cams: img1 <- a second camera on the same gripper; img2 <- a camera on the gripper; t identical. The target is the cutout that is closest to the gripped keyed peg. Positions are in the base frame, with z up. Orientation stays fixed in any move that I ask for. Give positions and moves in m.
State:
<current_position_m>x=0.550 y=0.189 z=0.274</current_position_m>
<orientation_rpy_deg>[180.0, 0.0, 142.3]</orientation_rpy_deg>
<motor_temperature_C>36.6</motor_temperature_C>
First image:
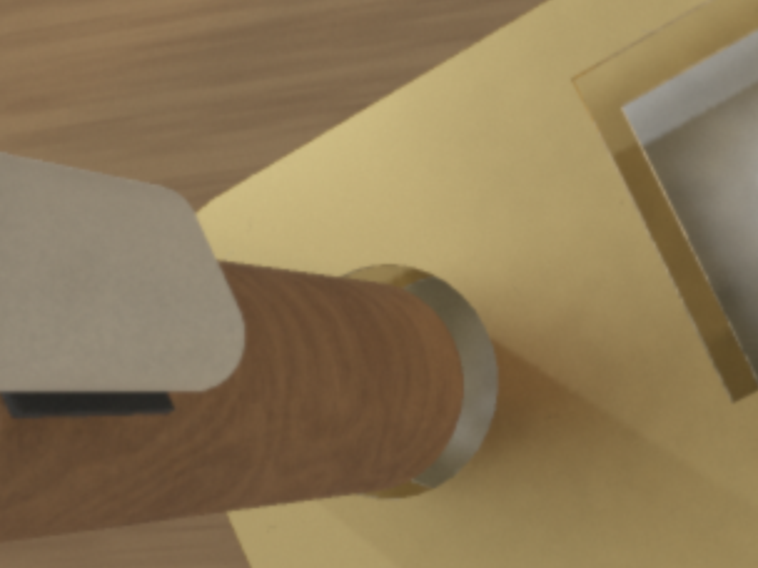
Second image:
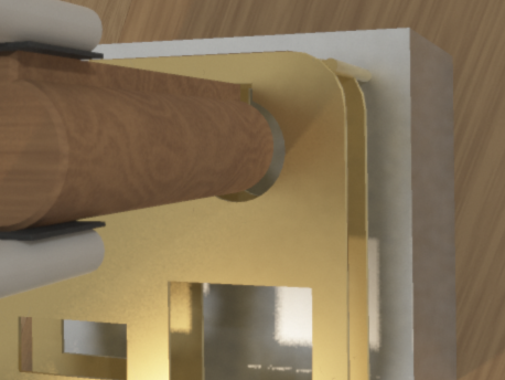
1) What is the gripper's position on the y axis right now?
0.189 m
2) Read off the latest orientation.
[180.0, 0.0, 142.3]
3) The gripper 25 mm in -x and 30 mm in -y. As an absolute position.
x=0.525 y=0.159 z=0.274
